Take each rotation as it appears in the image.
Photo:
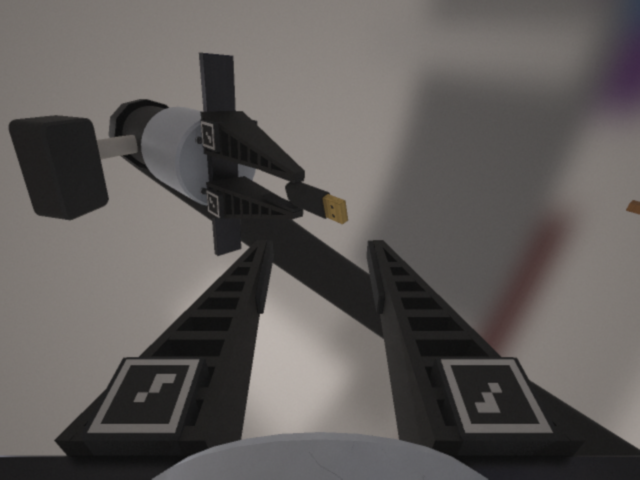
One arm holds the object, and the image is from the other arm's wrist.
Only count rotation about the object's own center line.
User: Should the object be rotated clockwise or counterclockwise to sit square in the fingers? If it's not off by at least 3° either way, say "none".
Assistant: Clockwise
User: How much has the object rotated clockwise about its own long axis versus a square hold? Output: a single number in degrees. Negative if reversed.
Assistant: -18
